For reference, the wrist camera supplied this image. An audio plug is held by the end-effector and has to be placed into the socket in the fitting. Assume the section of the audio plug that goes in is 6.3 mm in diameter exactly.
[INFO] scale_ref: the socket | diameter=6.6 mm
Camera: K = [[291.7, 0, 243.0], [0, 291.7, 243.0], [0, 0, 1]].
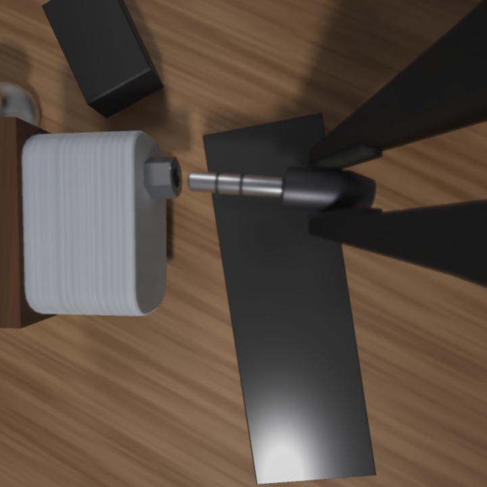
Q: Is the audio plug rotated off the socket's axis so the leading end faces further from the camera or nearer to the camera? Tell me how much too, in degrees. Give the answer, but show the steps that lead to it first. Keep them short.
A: Leading end at (189, 181)
50 mm back along its center line: (353, 192)
If it were straight, that would be at (351, 177)
The difference has a component of 3.1 px nearer to the camera
At about 0.92 px/mm, that's 3.1 / 0.92 = 3.4 mm
Its rear end leans asin(3.4 / 50) = 4° that way, so its leading end points further from the camera
=> 4° further
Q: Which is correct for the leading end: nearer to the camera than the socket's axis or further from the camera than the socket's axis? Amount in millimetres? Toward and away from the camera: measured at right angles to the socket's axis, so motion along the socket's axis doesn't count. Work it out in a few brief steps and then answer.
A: Leading end at (189, 181), socket at (176, 177)
Gap along the axis ≈ 5.9 mm
Pushed straight in, it lands at (171, 181)
Its miss has a component of 4.9 px nearer to the camera
Scale that way ≈ 0.98 px/mm
Offset = 4.9 / 0.98 = 5.0 mm
=> 5.0 mm nearer
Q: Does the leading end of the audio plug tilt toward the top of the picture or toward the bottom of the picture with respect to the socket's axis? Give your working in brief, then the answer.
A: Leading end at (189, 181)
50 mm back along its center line: (353, 192)
If it were straight, that would be at (351, 177)
The difference has a component of 14.6 px toward the bottom of the picture
At about 3.43 px/mm, that's 14.6 / 3.43 = 4.3 mm
Its rear end leans asin(4.3 / 50) = 5° that way, so its leading end points toward the top of the picture
=> Up
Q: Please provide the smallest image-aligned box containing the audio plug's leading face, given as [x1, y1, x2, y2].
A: [187, 174, 192, 188]
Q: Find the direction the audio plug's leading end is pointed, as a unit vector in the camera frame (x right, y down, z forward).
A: [-0.99, -0.10, 0.14]
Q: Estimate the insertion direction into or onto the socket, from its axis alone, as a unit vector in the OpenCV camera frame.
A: [-1.00, 0.00, 0.09]
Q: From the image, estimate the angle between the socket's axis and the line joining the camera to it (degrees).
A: 72
